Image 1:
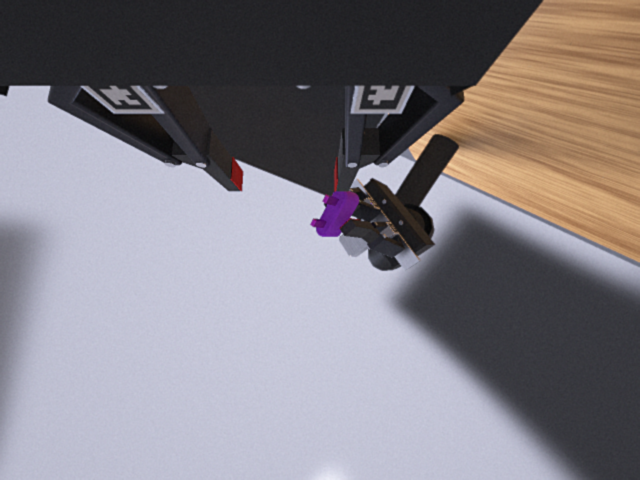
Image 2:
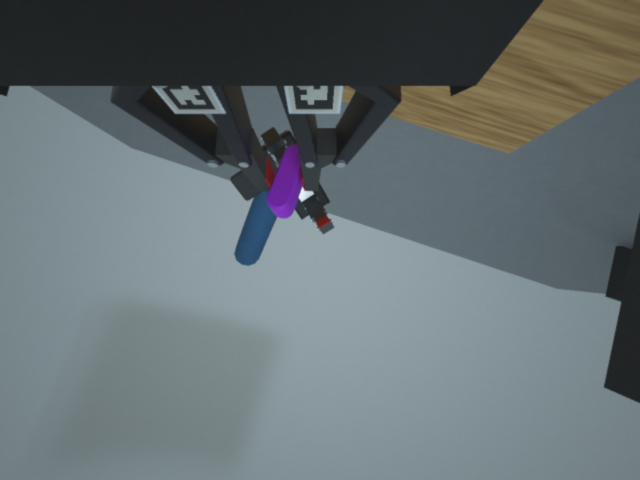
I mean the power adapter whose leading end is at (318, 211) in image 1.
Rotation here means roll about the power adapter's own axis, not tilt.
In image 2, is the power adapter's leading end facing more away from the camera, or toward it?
Away
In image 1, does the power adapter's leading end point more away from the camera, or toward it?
Toward
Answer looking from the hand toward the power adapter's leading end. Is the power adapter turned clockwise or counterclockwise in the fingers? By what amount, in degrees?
19 deg clockwise
